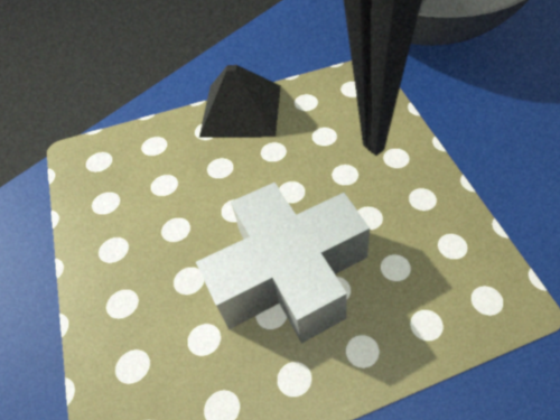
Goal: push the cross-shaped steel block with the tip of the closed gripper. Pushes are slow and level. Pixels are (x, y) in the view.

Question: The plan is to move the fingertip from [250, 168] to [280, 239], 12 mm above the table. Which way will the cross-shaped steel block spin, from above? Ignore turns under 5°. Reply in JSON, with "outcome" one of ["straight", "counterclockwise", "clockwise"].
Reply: {"outcome": "straight"}
